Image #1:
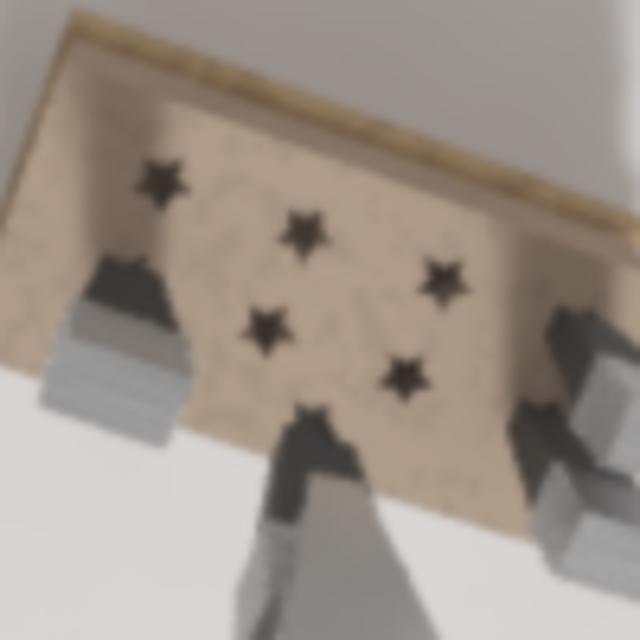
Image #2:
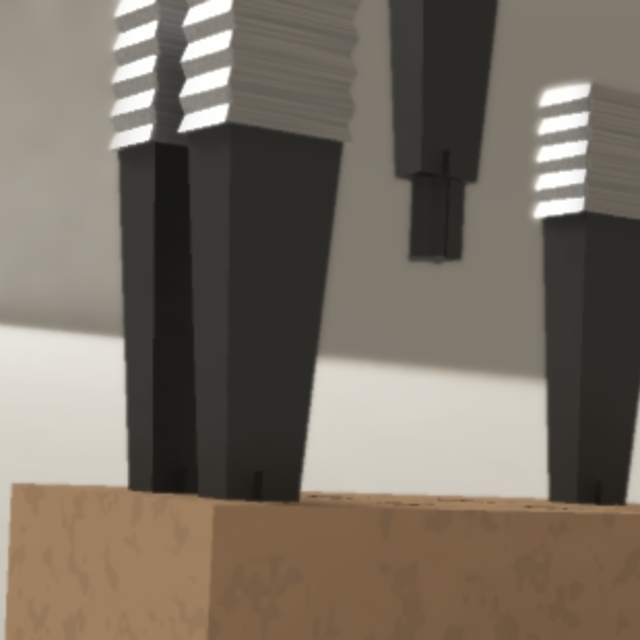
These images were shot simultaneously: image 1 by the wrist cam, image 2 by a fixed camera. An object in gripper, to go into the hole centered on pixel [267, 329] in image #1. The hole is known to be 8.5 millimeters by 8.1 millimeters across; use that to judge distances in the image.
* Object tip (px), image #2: (432, 260)
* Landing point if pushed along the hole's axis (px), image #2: (420, 498)
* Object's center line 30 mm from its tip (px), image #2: (442, 13)
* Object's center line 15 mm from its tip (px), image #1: (313, 468)
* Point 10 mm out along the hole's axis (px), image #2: (469, 418)

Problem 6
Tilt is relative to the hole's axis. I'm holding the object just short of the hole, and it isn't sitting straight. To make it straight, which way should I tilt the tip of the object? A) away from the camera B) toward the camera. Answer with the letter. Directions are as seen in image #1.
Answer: A

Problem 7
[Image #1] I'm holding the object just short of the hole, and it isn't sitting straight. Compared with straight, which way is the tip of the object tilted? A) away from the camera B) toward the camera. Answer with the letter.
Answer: B

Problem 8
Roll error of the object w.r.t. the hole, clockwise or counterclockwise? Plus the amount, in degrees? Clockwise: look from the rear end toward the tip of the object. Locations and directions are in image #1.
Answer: Can't tell exactly from this view: somewhere between 23 degrees clockwise and 7 degrees counterclockwise. I'd look again from closer, or from another side.

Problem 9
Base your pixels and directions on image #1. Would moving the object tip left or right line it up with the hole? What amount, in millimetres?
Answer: Left, 3.0 mm

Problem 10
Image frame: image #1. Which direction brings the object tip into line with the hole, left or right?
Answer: Left
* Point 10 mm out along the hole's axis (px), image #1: (271, 349)
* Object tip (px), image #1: (310, 422)

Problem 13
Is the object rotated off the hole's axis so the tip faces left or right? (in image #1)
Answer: Right

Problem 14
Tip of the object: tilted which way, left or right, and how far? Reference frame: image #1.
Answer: 3° to the right
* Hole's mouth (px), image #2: (465, 500)
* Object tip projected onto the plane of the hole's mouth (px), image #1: (295, 357)

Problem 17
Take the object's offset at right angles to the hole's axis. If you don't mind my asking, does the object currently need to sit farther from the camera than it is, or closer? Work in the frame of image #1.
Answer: closer
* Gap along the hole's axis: 28.8 mm
